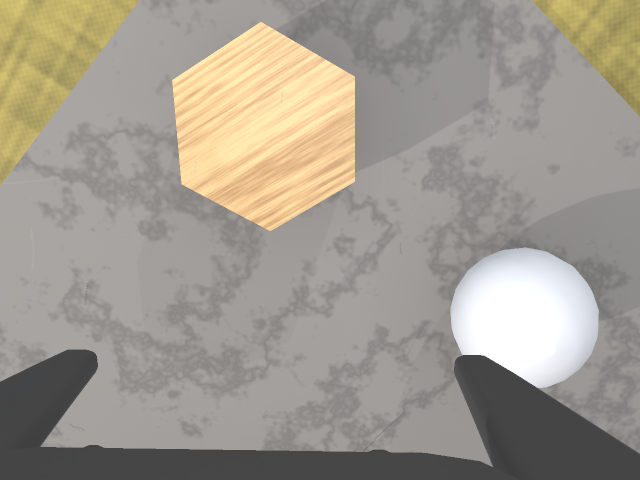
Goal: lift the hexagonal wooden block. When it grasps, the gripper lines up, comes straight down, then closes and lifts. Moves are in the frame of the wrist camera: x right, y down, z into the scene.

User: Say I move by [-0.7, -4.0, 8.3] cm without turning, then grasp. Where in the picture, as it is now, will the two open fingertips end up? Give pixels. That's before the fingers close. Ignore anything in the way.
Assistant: [169, 202] and [381, 205]

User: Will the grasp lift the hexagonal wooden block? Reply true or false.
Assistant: false

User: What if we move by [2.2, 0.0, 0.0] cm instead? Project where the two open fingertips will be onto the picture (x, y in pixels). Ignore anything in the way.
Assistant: [200, 361] and [557, 366]

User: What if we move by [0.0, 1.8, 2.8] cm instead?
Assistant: [139, 404] and [428, 408]

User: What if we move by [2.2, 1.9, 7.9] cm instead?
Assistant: [247, 366] and [463, 369]

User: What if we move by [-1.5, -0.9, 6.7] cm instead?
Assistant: [131, 291] and [361, 294]

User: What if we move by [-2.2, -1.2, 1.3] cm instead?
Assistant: [28, 299] and [351, 303]
